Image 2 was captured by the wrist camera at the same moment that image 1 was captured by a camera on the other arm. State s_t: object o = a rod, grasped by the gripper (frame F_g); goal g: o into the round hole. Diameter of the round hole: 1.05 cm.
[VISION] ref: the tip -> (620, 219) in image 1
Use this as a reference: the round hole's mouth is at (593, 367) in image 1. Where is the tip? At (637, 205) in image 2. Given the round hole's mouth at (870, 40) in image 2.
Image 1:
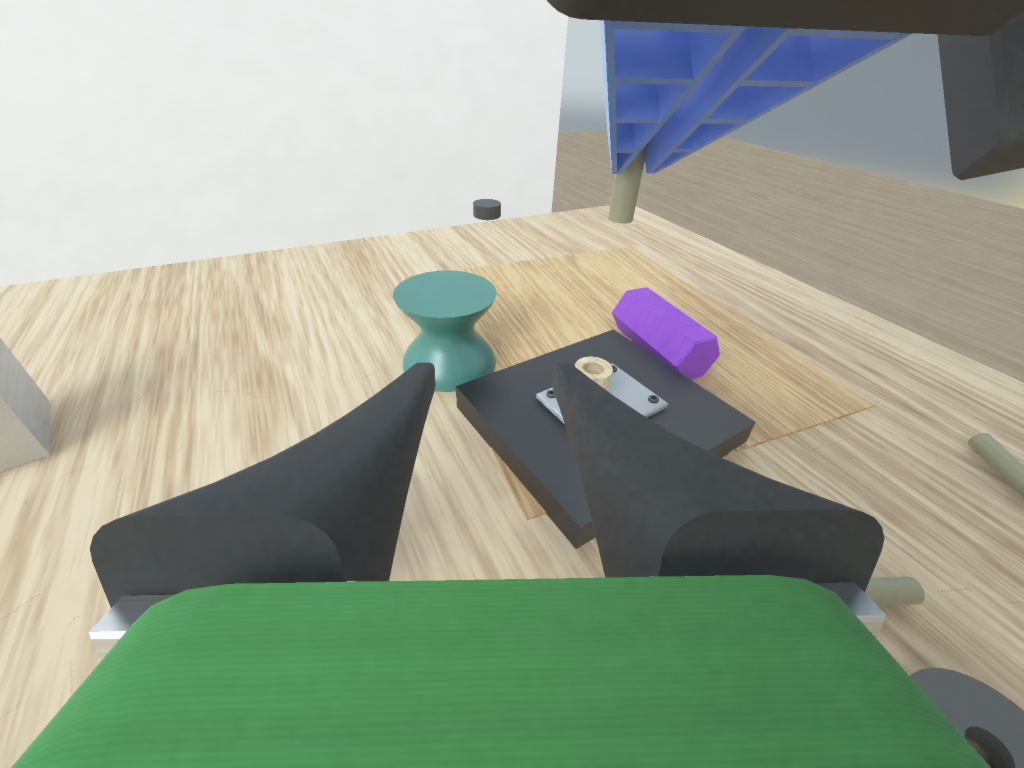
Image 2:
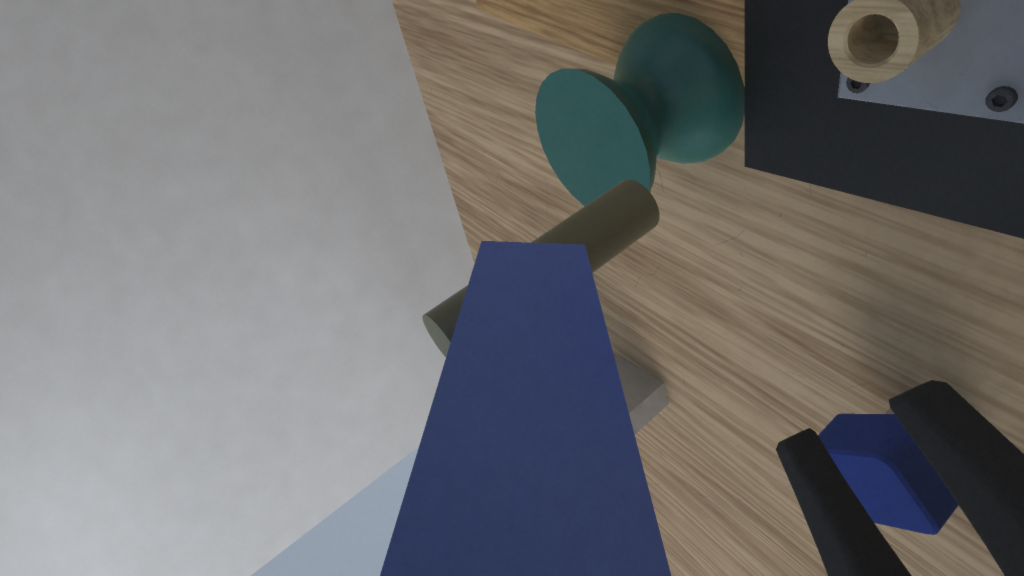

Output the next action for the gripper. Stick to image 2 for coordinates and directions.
It's lined up and straight, so push it straight in.
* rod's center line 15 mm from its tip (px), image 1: (627, 178)
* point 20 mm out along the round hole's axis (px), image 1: (600, 332)
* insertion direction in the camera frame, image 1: [-0.03, 0.79, 0.61]
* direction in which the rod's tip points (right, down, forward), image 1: [-0.04, 0.79, 0.61]
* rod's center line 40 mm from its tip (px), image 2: (449, 337)
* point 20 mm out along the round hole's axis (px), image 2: (816, 79)
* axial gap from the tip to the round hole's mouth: 72.5 mm
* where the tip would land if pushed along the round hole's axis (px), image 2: (870, 40)
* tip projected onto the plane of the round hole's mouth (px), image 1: (593, 367)
